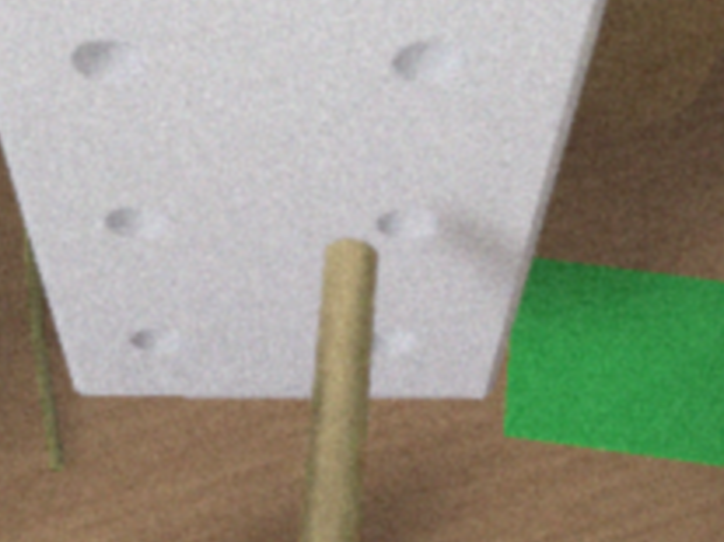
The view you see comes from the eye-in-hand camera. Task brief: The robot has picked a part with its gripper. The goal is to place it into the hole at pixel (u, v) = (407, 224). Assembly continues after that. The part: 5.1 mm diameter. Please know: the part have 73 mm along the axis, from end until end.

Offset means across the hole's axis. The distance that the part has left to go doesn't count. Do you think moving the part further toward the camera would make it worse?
Yes
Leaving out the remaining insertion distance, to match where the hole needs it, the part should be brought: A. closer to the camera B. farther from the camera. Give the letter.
B
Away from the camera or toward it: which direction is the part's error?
Toward the camera.
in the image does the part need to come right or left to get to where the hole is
right
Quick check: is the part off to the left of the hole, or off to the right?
It's off to the left.
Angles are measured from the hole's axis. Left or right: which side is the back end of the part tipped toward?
Left
